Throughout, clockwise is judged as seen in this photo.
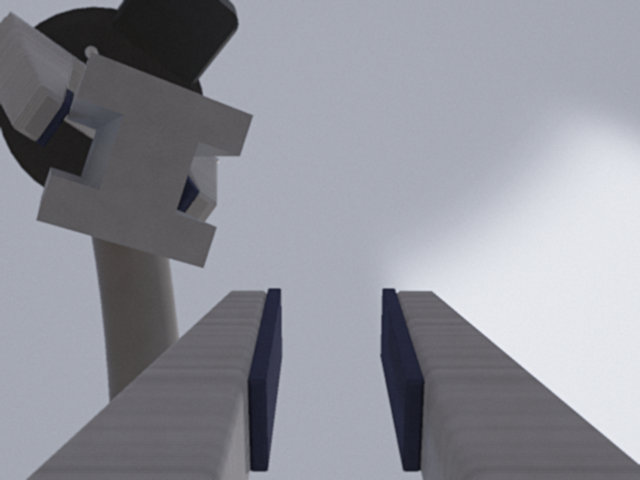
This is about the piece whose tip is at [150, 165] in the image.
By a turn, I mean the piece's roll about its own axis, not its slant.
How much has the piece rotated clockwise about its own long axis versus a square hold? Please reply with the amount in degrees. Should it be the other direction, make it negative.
-15.2
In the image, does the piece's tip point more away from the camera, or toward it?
Toward
